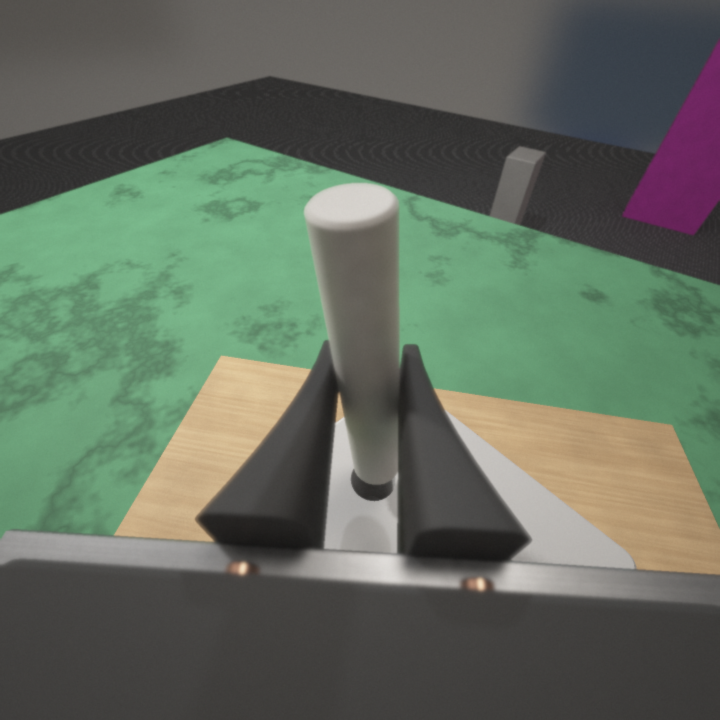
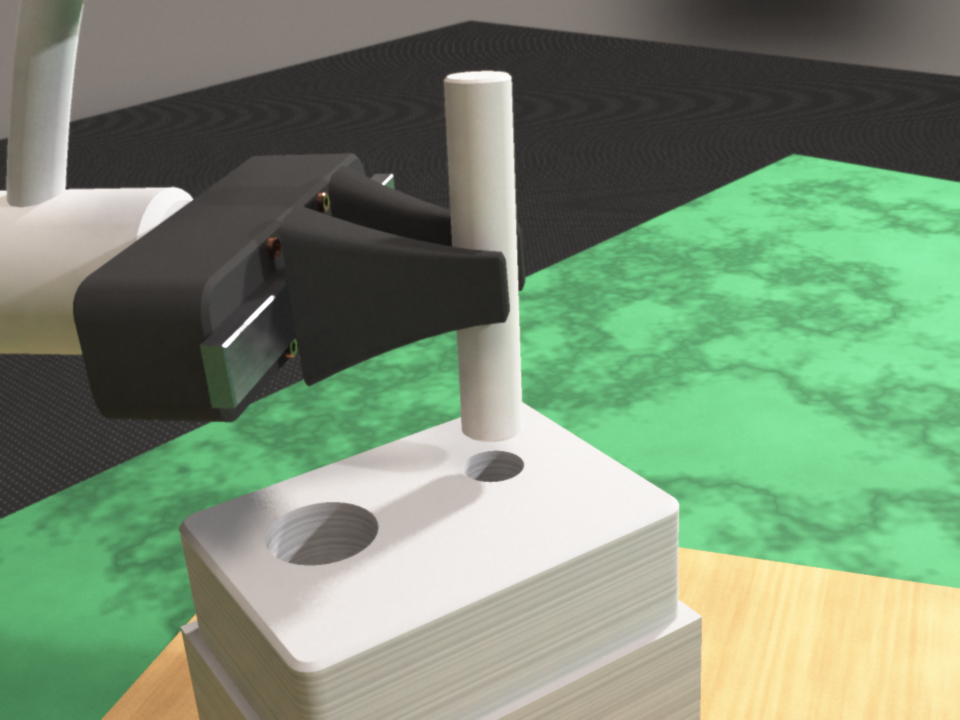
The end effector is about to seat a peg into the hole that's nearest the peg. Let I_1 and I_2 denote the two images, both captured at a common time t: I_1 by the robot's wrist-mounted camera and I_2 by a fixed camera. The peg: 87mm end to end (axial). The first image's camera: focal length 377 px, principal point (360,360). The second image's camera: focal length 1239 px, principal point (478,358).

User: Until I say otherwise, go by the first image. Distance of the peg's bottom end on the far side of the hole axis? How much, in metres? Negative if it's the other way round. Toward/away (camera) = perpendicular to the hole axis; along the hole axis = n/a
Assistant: 0.0005

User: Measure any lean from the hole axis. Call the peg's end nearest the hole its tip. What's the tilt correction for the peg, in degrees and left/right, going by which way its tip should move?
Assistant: 6° left

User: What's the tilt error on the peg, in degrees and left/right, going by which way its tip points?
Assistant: 6° right
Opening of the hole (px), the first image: (373,478)
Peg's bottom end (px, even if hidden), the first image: (376,463)
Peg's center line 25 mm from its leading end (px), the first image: (372,420)
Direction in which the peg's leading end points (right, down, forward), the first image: [0.08, 0.68, 0.73]
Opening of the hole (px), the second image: (493,466)
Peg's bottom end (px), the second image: (492,431)
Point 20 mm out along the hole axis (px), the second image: (488,396)
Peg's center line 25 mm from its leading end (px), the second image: (488,336)
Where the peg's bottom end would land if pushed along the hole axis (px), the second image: (494,467)
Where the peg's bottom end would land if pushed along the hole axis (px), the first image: (374,477)

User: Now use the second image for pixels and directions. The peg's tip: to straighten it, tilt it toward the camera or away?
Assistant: Away, by 6°.
